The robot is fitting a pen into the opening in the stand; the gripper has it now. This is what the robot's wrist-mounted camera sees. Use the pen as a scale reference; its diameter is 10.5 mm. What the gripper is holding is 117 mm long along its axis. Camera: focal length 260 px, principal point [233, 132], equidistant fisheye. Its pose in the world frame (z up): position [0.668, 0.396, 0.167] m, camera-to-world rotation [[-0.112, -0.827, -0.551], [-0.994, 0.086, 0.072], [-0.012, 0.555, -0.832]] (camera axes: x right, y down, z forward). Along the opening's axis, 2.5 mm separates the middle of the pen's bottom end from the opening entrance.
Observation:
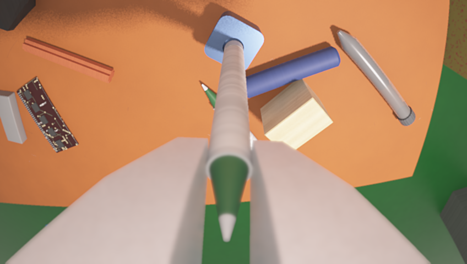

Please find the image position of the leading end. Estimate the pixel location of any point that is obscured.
[233, 48]

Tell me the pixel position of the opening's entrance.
[233, 48]

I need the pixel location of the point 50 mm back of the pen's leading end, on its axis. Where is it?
[232, 83]

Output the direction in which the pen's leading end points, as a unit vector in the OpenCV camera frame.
[0.01, -0.56, 0.83]

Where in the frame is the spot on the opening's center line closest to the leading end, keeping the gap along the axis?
[233, 49]

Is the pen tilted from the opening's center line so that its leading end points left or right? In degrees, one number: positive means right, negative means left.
0

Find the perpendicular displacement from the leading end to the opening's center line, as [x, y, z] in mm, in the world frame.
[-0.1, 0.4, 0.0]

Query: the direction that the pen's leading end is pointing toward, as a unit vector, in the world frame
[0.00, 0.00, -1.00]

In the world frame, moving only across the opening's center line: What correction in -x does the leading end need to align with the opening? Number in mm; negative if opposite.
0.1

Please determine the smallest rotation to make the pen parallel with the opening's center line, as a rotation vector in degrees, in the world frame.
[0, 0, 0]

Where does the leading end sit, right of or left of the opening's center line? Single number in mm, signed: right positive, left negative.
0.4

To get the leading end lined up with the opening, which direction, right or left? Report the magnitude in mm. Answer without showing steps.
Left, 0.4 mm
